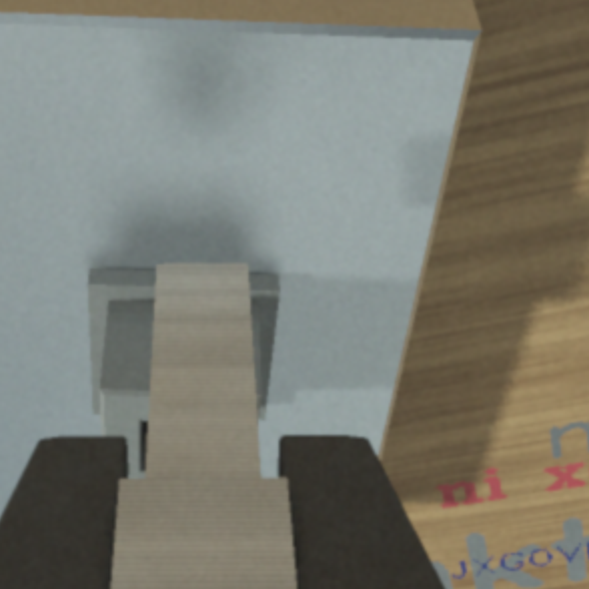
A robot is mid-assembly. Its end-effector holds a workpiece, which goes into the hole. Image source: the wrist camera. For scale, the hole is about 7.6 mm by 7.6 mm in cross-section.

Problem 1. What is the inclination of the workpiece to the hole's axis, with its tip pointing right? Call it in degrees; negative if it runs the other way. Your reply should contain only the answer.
-0.5
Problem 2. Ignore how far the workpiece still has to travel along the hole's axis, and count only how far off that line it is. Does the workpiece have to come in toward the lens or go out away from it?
out
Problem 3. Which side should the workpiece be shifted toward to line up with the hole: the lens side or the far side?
the far side
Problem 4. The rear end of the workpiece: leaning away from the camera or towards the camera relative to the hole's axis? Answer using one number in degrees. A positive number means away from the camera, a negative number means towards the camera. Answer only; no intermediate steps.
-8.5
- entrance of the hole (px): (178,447)
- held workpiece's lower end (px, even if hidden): (202,298)
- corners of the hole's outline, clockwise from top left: (139,420), (219,422), (215,474), (139,471)
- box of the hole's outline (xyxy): [139, 420, 219, 474]
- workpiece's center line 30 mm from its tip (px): (203,559)
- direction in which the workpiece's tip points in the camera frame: [0.01, -0.61, 0.79]
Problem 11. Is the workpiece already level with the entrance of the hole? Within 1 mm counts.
yes
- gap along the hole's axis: 0.1 cm
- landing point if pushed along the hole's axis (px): (202,293)
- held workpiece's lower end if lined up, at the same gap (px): (178,453)
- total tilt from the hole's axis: 8.5°
